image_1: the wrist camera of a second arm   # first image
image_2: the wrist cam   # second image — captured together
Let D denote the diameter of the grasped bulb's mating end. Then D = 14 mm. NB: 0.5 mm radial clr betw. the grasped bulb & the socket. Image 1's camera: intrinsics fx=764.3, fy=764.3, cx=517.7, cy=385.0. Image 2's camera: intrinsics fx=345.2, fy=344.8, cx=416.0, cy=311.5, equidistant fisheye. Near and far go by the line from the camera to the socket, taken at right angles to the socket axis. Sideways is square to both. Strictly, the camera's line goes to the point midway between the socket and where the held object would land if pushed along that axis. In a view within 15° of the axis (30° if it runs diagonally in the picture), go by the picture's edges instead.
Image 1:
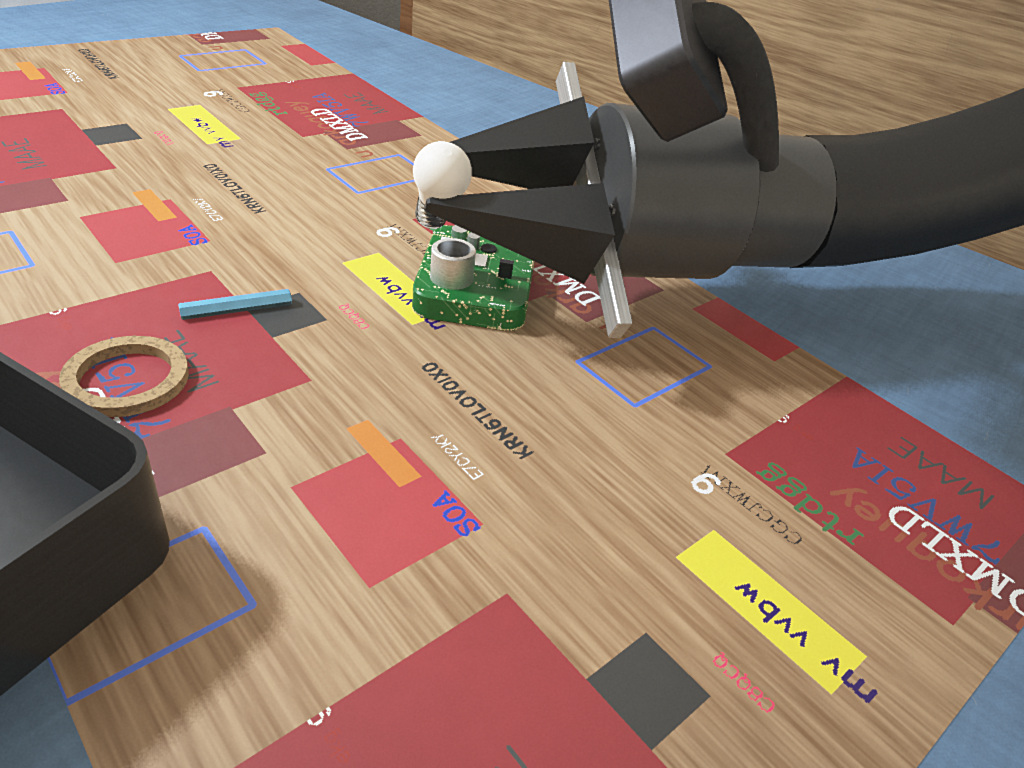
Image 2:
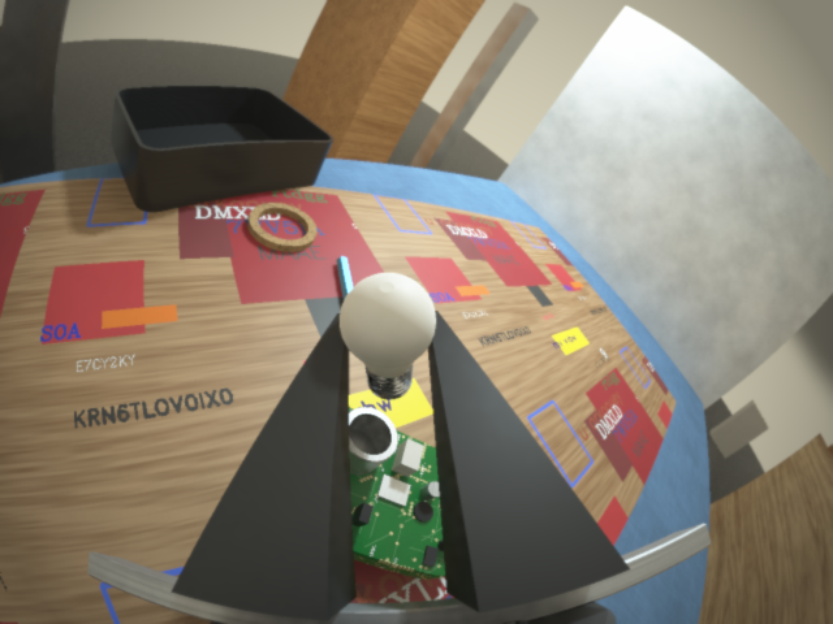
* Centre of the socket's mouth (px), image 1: (454, 248)
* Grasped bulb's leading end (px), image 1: (430, 216)
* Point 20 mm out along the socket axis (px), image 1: (457, 207)
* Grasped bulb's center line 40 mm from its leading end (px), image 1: (447, 152)
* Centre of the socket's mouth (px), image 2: (370, 433)
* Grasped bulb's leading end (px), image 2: (389, 381)
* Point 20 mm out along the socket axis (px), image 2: (398, 406)
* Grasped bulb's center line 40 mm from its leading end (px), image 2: (386, 287)
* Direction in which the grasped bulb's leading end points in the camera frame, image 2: [-0.05, 0.66, 0.75]
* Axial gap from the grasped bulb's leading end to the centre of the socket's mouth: 15.6 mm
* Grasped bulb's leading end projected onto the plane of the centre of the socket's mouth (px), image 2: (370, 404)
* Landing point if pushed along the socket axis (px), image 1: (429, 248)
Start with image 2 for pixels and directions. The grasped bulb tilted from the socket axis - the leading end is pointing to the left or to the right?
Right
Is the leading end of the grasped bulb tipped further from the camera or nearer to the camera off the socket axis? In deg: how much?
Further, 19.0°
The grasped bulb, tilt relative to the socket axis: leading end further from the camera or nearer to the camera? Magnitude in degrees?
Further, 19.0°
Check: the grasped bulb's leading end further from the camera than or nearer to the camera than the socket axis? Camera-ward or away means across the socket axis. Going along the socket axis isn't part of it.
Further
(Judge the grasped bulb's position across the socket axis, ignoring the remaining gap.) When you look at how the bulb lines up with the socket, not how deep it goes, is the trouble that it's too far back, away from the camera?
Yes
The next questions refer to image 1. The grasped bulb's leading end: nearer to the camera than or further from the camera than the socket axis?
Nearer
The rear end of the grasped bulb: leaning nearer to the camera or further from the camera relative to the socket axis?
Nearer
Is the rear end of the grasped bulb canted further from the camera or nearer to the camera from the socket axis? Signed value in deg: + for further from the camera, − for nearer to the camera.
-25.2
